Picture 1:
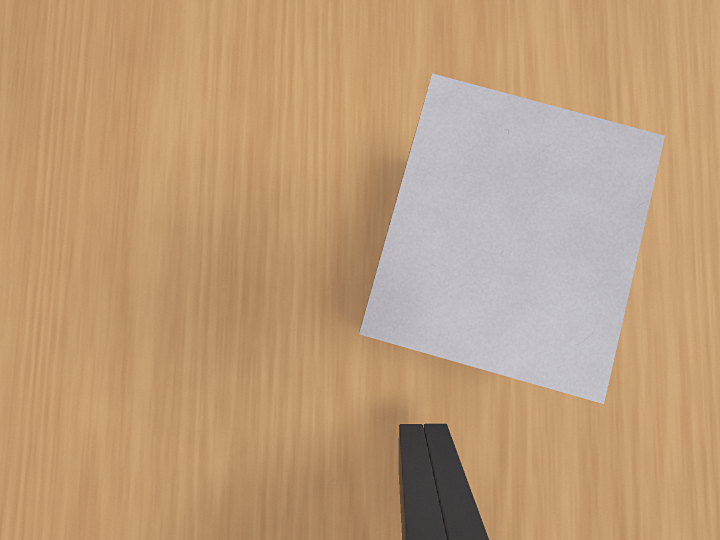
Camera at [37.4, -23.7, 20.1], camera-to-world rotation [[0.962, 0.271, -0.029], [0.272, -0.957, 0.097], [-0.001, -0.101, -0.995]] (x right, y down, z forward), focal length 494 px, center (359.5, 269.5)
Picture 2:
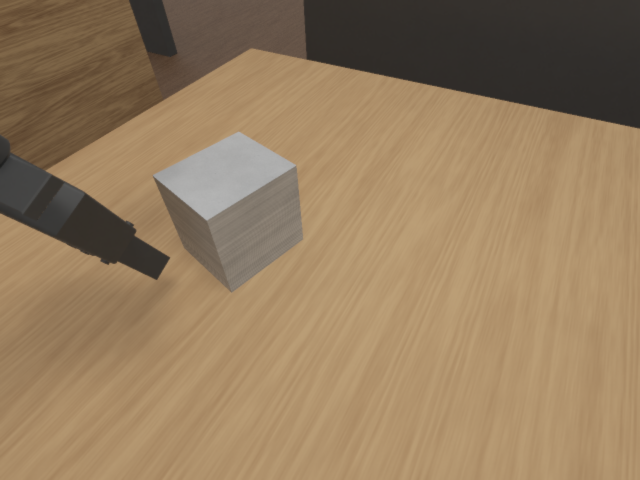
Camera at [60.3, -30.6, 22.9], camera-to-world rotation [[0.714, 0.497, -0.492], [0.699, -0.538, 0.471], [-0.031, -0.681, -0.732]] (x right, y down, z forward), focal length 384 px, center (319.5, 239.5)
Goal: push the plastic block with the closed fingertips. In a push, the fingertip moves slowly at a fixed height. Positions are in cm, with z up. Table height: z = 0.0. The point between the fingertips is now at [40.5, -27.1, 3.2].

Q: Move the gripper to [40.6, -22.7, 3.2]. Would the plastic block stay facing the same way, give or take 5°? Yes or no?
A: Yes

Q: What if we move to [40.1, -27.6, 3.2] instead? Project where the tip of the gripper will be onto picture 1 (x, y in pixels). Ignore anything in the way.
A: [407, 458]

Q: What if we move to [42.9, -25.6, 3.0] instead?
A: [503, 418]

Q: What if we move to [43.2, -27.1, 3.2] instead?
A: [502, 469]

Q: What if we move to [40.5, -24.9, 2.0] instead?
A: [434, 375]

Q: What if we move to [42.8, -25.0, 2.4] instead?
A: [499, 398]
